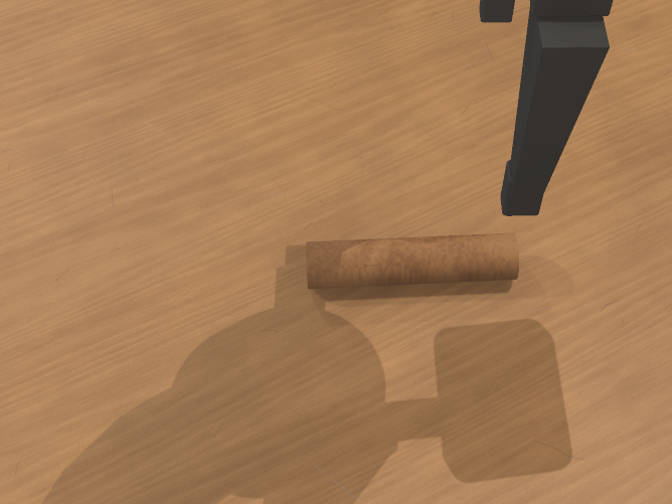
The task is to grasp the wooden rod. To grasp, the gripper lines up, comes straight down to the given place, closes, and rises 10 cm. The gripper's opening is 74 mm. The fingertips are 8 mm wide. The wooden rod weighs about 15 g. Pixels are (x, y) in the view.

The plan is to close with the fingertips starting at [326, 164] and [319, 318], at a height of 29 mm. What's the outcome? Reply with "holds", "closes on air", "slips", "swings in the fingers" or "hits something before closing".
closes on air
